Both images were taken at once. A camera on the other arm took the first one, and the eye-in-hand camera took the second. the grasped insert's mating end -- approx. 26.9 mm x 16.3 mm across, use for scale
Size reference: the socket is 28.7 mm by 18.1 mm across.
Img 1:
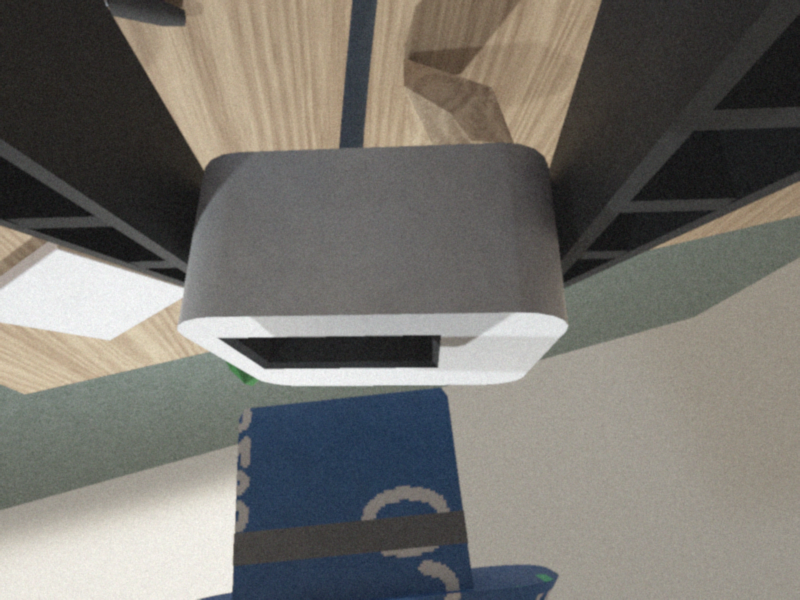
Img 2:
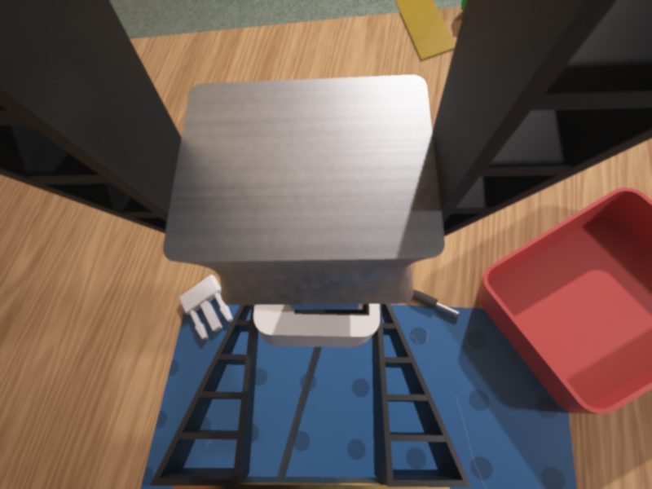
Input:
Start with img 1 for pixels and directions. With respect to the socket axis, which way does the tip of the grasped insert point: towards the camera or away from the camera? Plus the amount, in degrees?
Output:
away, 4°
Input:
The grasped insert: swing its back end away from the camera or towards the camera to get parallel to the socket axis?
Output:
away
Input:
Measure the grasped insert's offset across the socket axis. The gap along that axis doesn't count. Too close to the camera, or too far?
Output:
Too close.
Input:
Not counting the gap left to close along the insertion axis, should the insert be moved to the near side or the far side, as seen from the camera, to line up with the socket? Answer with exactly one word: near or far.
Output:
far
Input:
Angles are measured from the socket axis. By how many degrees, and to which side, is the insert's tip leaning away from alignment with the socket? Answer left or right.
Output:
5 degrees, left
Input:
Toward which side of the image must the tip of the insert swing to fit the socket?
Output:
Right
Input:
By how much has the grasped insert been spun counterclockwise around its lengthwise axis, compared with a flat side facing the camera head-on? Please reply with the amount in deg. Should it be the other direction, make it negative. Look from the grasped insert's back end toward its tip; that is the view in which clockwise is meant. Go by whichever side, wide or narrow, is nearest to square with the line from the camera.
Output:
9
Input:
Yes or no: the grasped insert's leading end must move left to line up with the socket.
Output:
yes
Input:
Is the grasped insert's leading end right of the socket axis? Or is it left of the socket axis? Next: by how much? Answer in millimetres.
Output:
right, 2 mm
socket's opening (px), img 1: (340, 354)
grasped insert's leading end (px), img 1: (352, 409)
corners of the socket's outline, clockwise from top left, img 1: (226, 339), (433, 336), (432, 366), (268, 368)
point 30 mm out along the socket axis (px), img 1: (329, 573)
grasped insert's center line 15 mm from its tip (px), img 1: (358, 523)
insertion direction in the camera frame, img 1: [0.00, -0.94, 0.34]
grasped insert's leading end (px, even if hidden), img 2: (327, 289)
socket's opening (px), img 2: (332, 291)
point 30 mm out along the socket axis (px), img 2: (337, 264)
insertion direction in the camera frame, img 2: [-0.05, 0.41, 0.91]
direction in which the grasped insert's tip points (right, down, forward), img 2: [0.05, 0.36, 0.93]
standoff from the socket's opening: 9 mm
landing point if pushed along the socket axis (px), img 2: (325, 296)
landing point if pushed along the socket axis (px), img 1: (354, 350)
